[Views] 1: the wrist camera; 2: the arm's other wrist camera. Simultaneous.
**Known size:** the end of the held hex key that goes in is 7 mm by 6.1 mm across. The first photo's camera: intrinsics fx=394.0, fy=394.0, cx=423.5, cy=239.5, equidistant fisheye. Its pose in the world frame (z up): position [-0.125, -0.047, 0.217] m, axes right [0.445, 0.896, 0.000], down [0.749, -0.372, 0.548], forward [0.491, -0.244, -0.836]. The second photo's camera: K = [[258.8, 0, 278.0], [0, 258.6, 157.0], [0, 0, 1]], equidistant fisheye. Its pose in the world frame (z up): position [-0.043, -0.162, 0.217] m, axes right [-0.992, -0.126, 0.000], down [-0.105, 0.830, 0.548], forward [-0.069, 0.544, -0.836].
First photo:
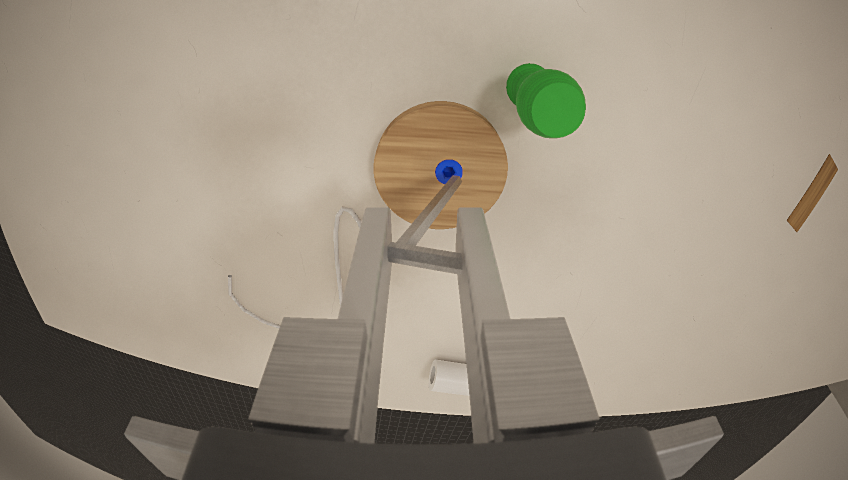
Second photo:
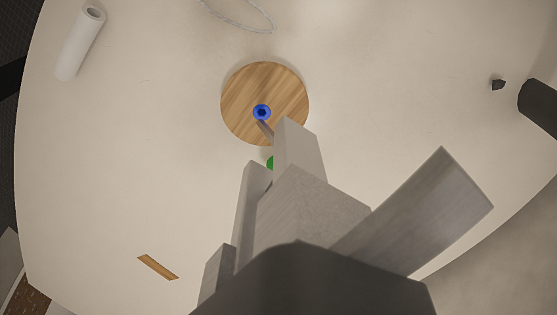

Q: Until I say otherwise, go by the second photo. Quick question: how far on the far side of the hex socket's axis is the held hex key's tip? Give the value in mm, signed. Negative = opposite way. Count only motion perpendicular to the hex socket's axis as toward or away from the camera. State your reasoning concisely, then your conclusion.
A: The second photo: leading end at (259, 122), hex socket at (261, 112)
The first photo: leading end at (456, 180), hex socket at (449, 172)
Let g be the gap along the axis, d the offset away from the second photo's camera, and s the offset to the right in the second photo
s ≈ -0.2 mm
In the second photo it looks 8.1 mm out along the axis: 0.4 g + 0.92 d = 8.1
In the first photo it looks 4.7 mm out along the axis: 0.4 g - 0.24 d - 0.88 s = 4.7
Solving: g = 13.2 mm, d = 3.1 mm
Answer: +3.1
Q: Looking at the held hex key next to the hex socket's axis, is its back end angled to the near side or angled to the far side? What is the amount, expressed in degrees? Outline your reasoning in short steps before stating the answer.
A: Leading end at (259, 122)
30 mm back along its center line: (268, 132)
If it were straight, that would be at (257, 140)
The difference has a component of 8.6 px to the near side
At about 1.24 px/mm, that's 8.6 / 1.24 = 6.9 mm
Its back end leans asin(6.9 / 30) = 13° that way, so its leading end points to the far side
Answer: 13 deg to the near side
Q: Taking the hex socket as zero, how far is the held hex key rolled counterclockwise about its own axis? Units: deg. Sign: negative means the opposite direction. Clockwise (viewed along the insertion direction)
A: +3
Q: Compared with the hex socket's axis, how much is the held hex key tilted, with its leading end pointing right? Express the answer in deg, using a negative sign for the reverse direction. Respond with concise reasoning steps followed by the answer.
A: Leading end at (259, 122)
30 mm back along its center line: (268, 132)
If it were straight, that would be at (257, 140)
The difference has a component of 9.5 px right
At about 1.41 px/mm, that's 9.5 / 1.41 = 6.7 mm
Its back end leans asin(6.7 / 30) = 13° that way, so its leading end points left
Answer: -13
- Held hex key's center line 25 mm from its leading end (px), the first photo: (443, 196)
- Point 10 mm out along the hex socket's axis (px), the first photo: (450, 180)
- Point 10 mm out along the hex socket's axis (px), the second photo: (260, 117)
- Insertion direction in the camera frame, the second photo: [0.00, -0.55, 0.84]
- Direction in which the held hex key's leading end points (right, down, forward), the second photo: [-0.26, -0.36, 0.90]
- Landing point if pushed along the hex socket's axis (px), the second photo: (260, 116)
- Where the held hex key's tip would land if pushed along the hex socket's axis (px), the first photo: (454, 171)
